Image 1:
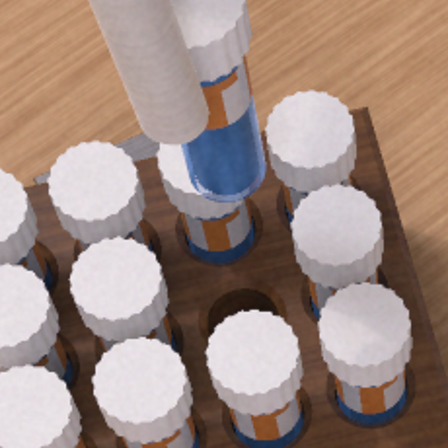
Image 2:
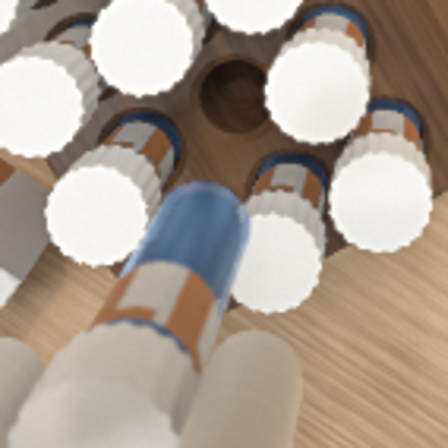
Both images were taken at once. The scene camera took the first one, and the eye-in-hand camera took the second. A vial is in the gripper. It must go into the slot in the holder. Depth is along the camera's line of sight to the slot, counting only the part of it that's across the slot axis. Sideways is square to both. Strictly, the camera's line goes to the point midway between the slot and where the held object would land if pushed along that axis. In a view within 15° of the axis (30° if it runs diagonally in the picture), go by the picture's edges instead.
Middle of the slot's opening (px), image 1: (242, 318)
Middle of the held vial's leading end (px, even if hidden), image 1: (227, 170)
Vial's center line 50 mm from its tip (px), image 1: (195, 27)
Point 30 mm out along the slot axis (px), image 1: (228, 256)
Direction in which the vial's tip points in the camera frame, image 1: [-0.01, 0.37, 0.93]
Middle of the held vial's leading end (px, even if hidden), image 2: (204, 225)
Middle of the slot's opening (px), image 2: (235, 99)
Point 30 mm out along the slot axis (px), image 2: (208, 149)
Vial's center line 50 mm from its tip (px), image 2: (115, 417)
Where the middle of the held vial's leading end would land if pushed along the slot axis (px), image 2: (258, 107)
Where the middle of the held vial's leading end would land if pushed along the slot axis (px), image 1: (256, 301)
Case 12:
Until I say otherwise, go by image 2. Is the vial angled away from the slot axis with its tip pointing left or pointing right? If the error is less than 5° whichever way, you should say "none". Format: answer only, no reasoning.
none
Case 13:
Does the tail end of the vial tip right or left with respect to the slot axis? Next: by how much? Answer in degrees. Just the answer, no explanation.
0°
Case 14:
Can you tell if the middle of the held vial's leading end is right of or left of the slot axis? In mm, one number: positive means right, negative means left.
4.9
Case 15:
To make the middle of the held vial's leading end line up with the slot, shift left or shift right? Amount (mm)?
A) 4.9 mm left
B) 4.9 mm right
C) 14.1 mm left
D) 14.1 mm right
A
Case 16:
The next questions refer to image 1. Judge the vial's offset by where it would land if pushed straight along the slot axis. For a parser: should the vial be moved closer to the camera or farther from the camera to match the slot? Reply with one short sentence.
It should be moved closer to the camera.
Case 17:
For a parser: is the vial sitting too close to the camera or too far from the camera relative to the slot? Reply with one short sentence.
It is too far from the camera.
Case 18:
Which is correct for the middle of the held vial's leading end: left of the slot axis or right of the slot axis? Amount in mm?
Right, 3.6 mm
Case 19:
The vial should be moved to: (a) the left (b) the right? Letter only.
a
